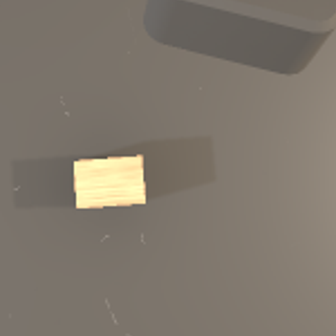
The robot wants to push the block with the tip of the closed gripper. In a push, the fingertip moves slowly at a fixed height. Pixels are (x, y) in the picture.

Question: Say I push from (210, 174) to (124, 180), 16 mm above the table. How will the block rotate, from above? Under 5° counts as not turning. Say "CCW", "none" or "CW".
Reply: none
